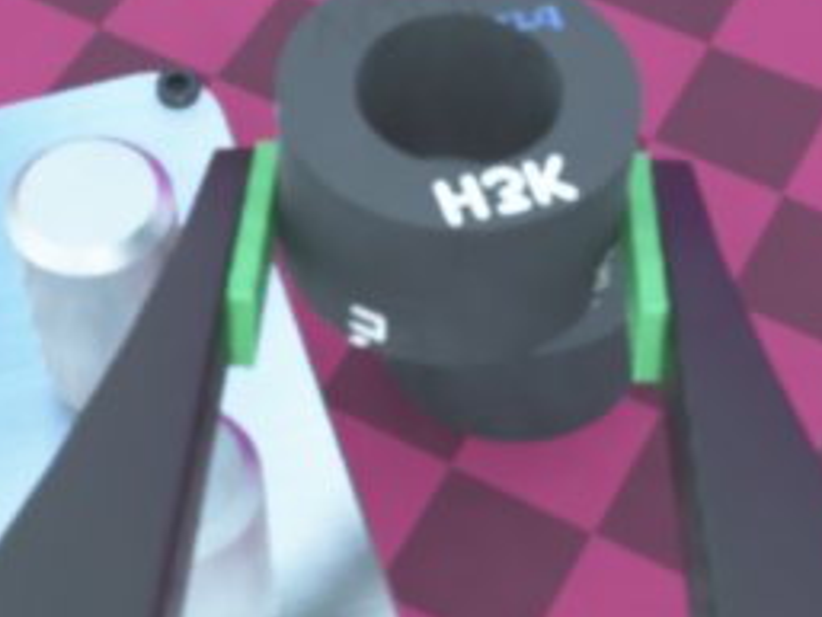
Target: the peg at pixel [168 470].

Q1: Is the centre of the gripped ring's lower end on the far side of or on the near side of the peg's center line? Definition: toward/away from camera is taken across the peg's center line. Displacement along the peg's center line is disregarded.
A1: Far side
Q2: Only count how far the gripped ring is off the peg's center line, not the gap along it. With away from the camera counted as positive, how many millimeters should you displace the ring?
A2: -21 mm
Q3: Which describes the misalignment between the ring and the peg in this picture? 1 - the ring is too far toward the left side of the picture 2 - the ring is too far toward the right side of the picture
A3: 2
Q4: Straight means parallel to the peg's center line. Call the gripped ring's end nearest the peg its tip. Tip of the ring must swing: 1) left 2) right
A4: 2
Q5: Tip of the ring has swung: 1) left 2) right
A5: 1
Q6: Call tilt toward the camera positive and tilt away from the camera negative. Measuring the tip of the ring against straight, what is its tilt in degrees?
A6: +3.4°
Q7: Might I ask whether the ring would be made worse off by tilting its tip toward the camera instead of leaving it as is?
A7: Yes
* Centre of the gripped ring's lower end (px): (447, 230)
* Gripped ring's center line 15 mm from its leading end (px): (455, 133)
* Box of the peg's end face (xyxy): [93, 406, 242, 537]
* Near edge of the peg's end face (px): (169, 537)
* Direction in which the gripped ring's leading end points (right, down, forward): [-0.01, 0.59, 0.81]
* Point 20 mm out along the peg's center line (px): (148, 368)
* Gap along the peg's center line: 10 mm
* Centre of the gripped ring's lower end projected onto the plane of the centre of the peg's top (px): (444, 286)
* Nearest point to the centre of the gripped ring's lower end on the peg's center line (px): (158, 419)
